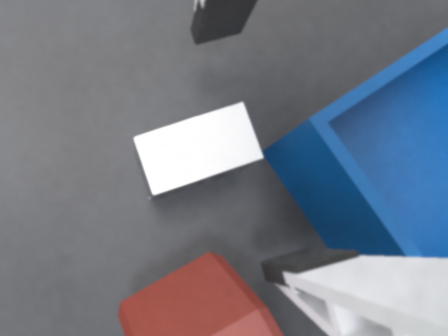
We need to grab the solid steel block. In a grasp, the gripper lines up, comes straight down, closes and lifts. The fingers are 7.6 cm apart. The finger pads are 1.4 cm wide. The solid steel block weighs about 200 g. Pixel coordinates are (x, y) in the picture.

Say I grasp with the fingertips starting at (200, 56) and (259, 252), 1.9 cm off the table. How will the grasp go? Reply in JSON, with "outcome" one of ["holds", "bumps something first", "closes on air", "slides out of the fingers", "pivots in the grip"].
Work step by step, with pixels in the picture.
Way in: clear.
The fingers overlap it by 1.3 cm from their tips.
Width at the pads: 2.0 cm
Once gripped, the pads press on it head-on.
Weight: about 200 g
Center of mass: (192, 156), 1.4 cm horizontally from the middle of where it's gripped
The pads can hold that.
Answer: {"outcome": "holds"}
